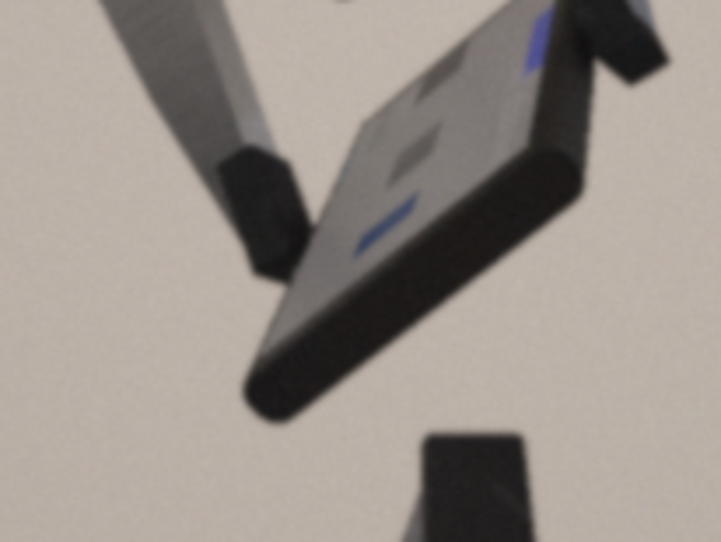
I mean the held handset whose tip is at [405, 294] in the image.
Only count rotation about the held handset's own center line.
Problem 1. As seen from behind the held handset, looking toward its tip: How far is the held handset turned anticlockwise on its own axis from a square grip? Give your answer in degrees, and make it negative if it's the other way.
-8
